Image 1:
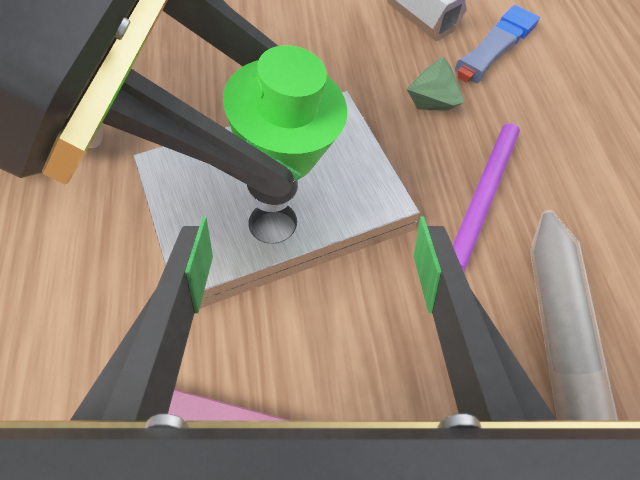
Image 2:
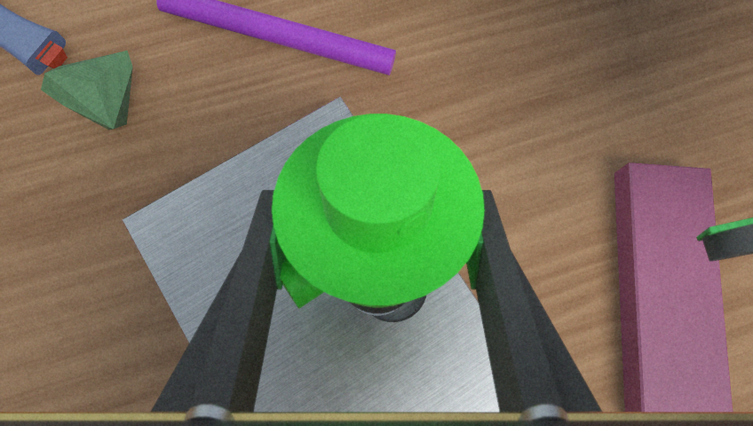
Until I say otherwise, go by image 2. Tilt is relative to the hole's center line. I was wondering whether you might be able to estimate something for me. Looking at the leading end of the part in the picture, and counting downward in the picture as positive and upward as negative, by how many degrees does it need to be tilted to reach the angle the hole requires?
-10°
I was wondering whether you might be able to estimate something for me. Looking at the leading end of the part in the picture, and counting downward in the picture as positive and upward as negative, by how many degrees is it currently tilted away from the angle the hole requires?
+10°
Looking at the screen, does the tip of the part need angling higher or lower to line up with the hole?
Higher
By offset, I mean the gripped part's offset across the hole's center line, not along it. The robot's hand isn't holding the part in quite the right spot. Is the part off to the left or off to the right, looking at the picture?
It's off to the left.
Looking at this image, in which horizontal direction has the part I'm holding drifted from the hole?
To the left.
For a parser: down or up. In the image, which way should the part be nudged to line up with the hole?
up
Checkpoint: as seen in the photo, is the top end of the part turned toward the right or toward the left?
left
